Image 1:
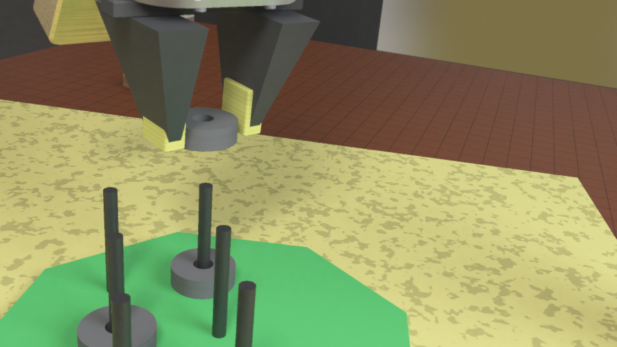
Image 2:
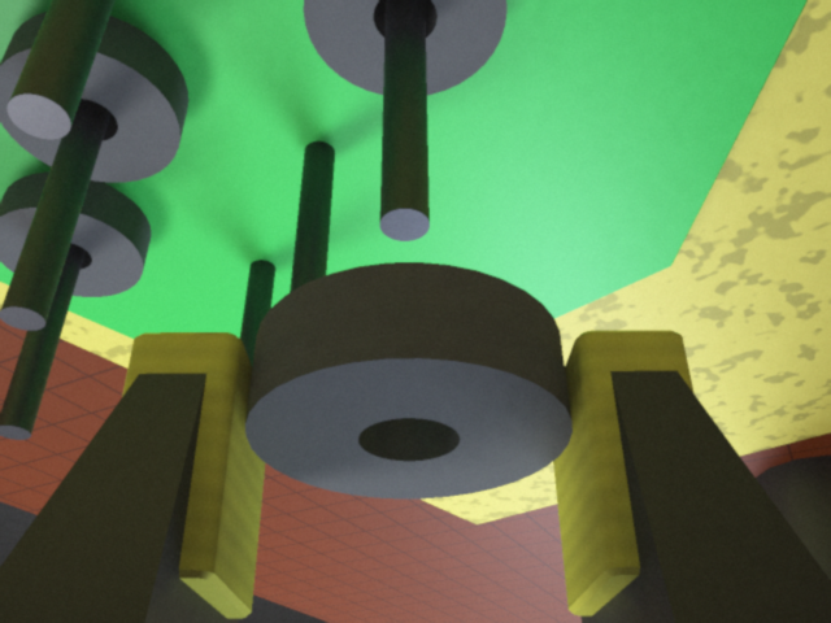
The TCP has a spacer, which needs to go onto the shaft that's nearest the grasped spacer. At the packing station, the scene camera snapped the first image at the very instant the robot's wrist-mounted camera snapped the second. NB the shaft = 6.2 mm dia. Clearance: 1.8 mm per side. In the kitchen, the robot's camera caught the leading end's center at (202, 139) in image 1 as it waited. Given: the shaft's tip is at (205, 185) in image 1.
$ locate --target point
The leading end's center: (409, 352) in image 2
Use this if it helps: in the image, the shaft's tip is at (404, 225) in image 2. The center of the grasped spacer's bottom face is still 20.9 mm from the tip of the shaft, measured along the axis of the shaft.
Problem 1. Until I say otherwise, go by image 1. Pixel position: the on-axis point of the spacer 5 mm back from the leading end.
(202, 128)
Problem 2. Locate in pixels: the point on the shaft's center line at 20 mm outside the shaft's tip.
(207, 144)
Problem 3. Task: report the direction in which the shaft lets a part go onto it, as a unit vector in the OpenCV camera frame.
[-0.09, 0.92, 0.39]
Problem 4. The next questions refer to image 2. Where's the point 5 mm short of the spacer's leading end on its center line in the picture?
(409, 395)
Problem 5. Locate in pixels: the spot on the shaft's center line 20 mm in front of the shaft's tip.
(404, 366)
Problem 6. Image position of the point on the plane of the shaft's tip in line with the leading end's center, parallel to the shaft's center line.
(408, 200)
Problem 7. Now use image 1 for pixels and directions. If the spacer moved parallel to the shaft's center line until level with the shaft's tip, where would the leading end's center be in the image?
(201, 181)
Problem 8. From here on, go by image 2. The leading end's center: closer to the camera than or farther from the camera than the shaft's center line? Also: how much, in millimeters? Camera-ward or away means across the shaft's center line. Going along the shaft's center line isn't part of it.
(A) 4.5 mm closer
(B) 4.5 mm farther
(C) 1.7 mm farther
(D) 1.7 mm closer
A
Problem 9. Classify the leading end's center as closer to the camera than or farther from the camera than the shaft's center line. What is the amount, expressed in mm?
4.5 mm closer
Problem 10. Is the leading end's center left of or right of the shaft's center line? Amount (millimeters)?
0.5 mm right
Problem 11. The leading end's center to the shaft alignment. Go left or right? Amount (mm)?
0.5 mm left
